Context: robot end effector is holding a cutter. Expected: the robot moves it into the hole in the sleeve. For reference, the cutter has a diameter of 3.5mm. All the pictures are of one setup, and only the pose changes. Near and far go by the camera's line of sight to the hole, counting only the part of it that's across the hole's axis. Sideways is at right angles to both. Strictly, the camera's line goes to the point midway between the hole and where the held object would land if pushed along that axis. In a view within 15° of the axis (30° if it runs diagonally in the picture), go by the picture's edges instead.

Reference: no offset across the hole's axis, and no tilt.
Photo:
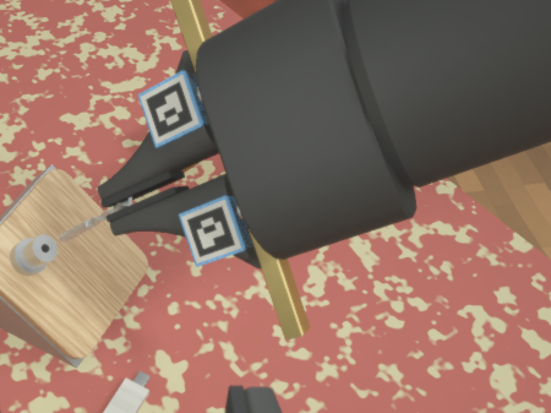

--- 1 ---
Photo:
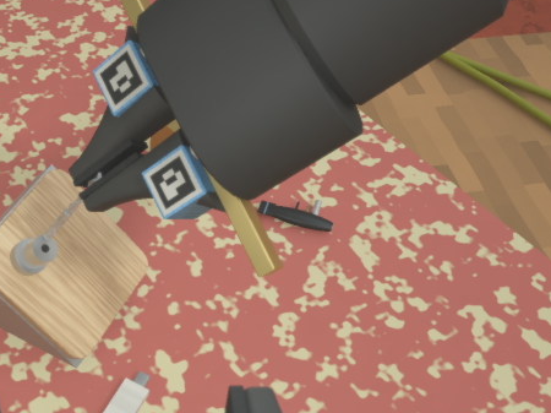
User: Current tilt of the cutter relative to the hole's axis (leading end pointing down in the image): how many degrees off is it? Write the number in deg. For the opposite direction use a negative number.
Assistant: +10

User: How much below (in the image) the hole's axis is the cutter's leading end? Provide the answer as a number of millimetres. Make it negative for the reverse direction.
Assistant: -3.8

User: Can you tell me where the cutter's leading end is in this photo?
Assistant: (47, 236)

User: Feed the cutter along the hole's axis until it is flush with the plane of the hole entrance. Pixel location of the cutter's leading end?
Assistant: (44, 238)

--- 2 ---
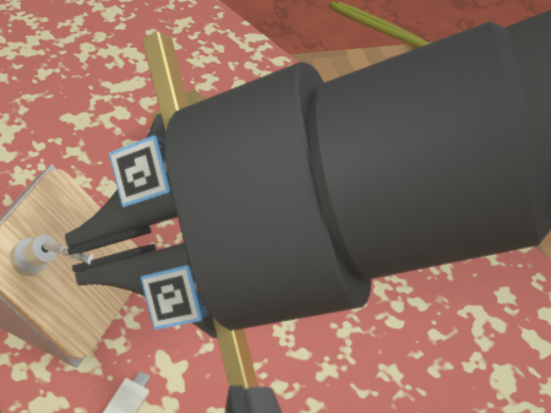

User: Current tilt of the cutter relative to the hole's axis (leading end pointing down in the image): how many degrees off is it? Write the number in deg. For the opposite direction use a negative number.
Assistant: -13

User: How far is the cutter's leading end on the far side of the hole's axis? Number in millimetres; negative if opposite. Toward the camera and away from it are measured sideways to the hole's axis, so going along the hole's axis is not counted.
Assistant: -3.1

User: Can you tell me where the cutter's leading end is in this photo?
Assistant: (47, 245)

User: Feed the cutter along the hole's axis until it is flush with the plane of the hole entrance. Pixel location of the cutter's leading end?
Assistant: (38, 250)

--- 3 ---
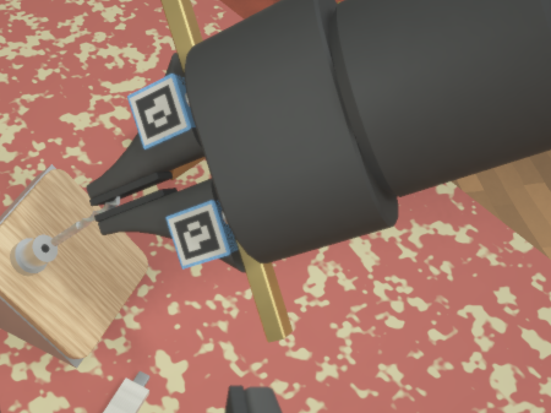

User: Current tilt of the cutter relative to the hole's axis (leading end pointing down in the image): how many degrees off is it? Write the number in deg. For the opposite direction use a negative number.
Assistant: +2

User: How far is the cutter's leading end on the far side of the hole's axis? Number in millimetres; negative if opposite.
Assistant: -1.6

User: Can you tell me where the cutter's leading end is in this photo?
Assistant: (54, 242)

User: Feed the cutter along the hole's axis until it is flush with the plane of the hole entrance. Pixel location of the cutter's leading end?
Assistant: (42, 249)

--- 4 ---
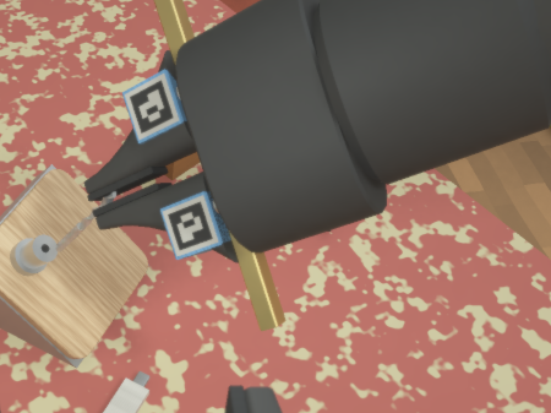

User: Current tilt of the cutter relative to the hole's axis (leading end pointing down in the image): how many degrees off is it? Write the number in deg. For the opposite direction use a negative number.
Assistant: +9

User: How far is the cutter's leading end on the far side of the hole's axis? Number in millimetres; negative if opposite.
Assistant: +1.4

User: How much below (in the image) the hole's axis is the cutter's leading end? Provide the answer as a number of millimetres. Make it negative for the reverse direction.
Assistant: +2.6

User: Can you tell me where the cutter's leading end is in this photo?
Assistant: (58, 248)

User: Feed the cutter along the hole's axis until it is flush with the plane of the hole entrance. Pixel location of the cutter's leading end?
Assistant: (51, 252)

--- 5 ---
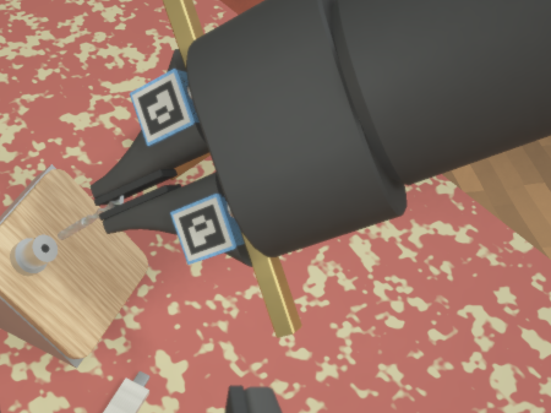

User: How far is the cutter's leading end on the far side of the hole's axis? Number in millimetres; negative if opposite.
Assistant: +1.2

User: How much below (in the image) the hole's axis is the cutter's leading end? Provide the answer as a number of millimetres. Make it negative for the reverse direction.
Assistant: -1.1

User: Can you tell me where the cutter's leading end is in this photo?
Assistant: (61, 236)

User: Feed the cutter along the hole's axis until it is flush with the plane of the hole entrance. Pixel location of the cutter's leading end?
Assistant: (46, 244)

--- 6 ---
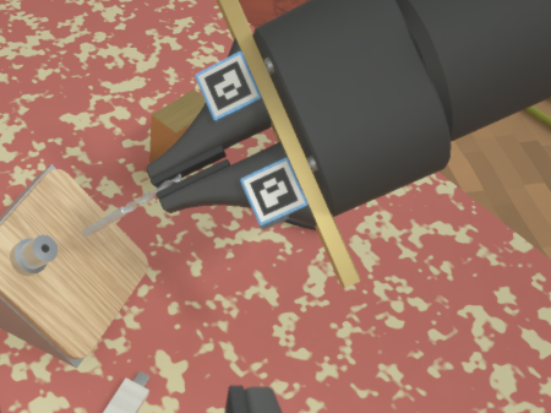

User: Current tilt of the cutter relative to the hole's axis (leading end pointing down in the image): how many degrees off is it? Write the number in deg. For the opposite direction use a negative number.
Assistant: +2

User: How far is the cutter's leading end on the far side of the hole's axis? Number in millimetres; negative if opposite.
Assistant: +8.4

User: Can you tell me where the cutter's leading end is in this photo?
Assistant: (84, 233)

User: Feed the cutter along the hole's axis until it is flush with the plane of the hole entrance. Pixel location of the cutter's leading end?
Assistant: (63, 245)

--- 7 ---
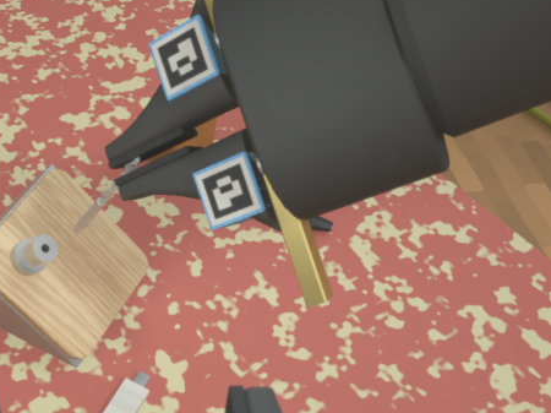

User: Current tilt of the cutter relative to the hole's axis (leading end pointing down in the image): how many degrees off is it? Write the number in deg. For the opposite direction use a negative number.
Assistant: +12

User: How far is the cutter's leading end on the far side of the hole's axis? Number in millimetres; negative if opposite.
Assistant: -1.2

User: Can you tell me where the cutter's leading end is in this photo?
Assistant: (77, 229)

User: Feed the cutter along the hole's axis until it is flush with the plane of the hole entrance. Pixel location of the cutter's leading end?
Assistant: (42, 249)
